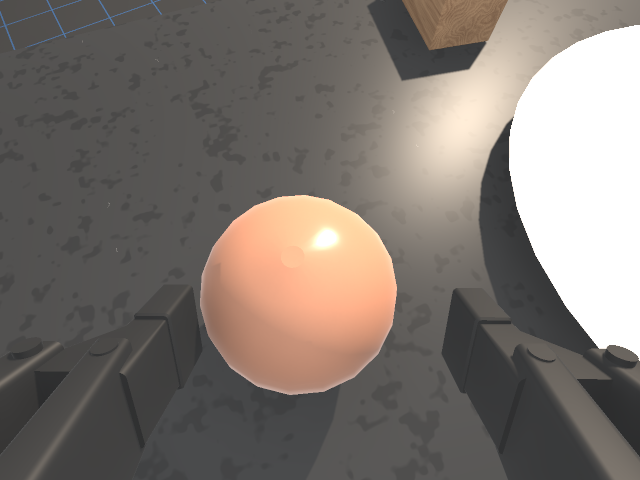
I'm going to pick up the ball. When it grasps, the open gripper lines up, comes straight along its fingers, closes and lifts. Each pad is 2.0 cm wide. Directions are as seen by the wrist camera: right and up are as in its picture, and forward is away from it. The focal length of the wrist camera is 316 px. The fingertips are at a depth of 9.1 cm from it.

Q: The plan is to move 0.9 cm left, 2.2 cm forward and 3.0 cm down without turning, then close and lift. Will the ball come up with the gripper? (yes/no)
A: no

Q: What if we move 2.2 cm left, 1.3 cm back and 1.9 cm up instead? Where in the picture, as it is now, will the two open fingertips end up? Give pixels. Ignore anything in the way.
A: (88, 256) and (378, 259)

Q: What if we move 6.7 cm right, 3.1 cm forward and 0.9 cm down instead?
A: (403, 322) and (589, 324)

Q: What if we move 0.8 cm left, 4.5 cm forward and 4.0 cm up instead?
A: (221, 201) and (386, 202)

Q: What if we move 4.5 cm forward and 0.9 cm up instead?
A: (238, 272) and (404, 274)

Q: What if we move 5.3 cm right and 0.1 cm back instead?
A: (382, 320) and (633, 323)
